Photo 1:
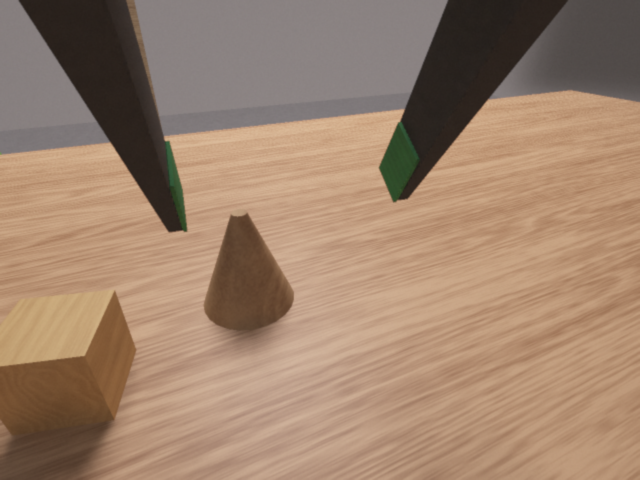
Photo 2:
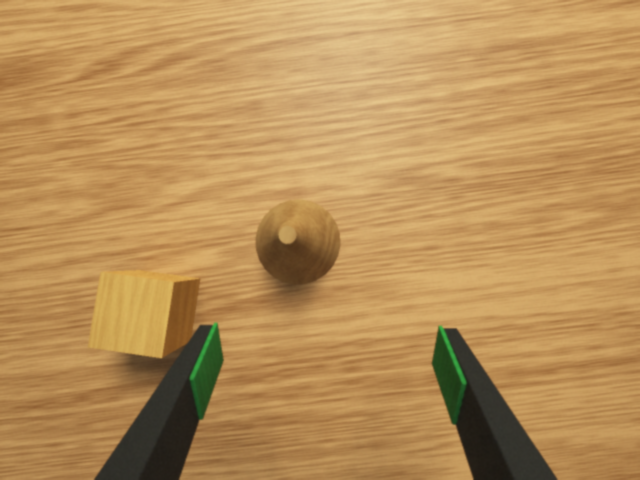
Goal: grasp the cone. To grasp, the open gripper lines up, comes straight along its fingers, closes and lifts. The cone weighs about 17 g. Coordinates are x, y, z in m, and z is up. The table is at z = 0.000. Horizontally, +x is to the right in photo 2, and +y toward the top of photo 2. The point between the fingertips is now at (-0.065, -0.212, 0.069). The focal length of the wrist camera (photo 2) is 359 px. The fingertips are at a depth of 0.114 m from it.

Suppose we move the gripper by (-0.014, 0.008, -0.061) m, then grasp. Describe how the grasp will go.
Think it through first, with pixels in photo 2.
Open fingertips: (228, 296) and (367, 298)
Their height above the table: 0.008 m
Way in: clear.
Between the pads: nothing. They close 0.004 m short of it.
Answer: The fingers miss it, and close on air.

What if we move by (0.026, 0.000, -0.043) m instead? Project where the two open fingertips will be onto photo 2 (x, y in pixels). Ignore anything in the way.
(309, 320) and (465, 322)

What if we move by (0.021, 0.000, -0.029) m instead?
(295, 325) and (467, 328)

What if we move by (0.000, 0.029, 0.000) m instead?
(222, 250) and (432, 252)

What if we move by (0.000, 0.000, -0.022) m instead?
(238, 329) and (417, 331)

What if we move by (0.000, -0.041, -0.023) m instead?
(237, 438) and (418, 442)

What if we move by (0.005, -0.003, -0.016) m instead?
(246, 340) and (434, 343)
